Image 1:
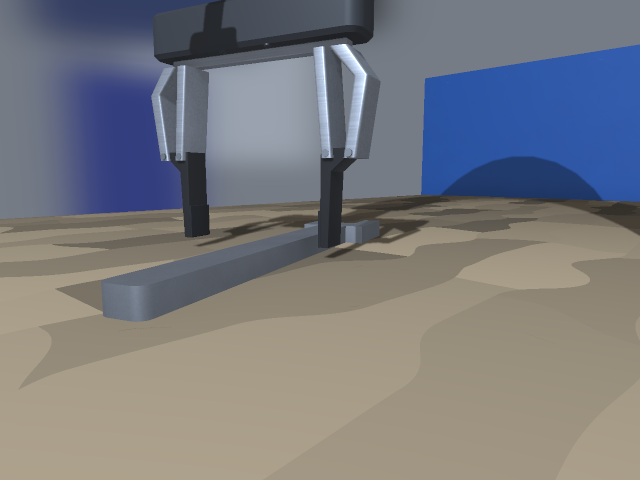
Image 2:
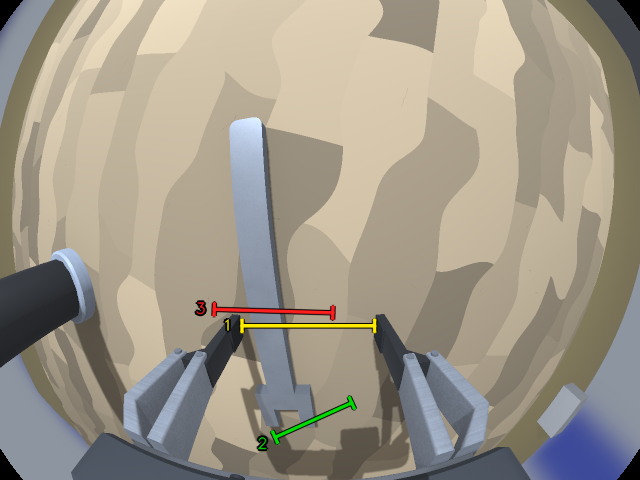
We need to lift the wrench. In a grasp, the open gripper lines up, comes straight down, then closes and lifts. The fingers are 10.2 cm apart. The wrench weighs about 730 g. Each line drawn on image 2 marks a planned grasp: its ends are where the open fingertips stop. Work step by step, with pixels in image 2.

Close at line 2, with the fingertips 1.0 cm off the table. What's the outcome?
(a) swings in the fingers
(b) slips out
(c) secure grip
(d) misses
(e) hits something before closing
Open fingertips: [275, 437] and [351, 402]
Way in: clear.
The fingers overlap it by 0.3 cm from their tips.
Width at the pads: 2.0 cm
Once gripped, the pads press on it about 20° from head-on.
Weight: about 730 g
Center of mass: [268, 324], 12.0 cm horizontally from the middle of where it's gripped
That's more twist than the pads can resist.
Answer: a
